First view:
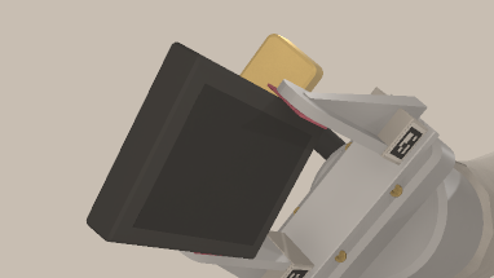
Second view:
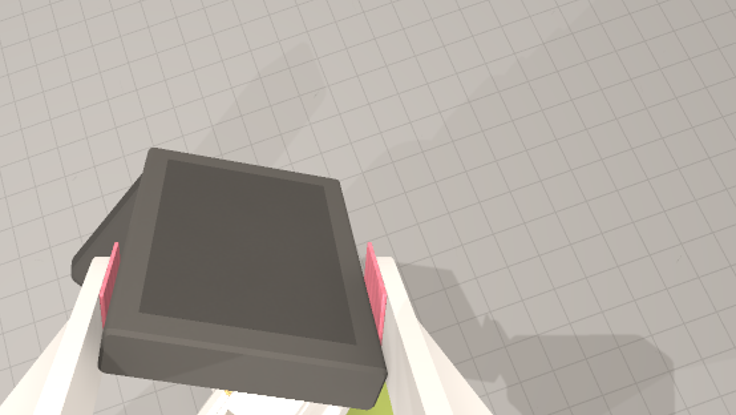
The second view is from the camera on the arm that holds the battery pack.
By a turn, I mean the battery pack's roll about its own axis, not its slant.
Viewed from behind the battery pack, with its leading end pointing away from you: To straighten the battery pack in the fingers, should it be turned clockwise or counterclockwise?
counterclockwise

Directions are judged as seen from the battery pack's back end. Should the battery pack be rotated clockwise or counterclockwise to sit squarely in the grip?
counterclockwise

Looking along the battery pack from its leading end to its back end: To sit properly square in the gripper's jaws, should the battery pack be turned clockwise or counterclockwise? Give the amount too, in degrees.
12° clockwise

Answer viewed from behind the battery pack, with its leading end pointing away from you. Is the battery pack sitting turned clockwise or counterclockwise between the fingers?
clockwise
